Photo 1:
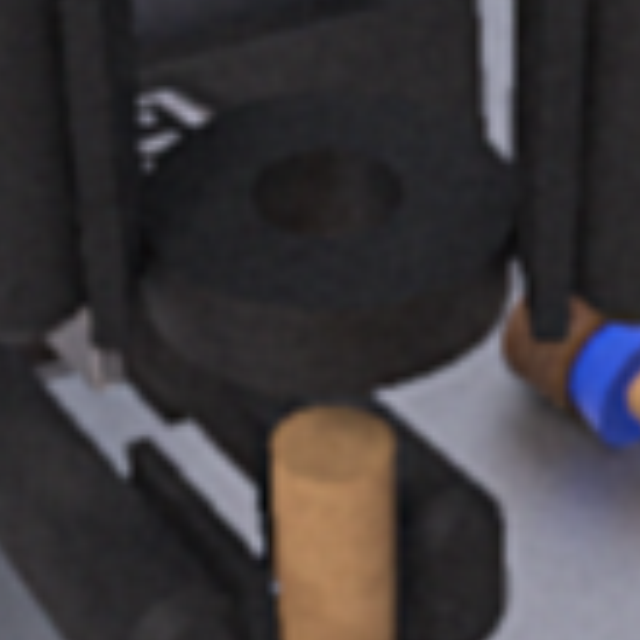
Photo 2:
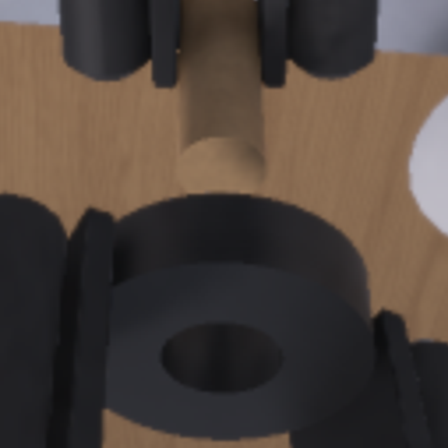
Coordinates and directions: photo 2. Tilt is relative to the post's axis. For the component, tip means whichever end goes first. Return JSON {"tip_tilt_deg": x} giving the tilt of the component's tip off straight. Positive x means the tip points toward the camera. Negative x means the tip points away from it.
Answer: {"tip_tilt_deg": 4}
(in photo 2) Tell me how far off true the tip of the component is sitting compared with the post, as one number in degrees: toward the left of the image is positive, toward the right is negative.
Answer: -2°
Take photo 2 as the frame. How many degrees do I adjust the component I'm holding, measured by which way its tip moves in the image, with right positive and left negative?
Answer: -2°
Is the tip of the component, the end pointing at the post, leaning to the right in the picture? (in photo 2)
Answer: Yes
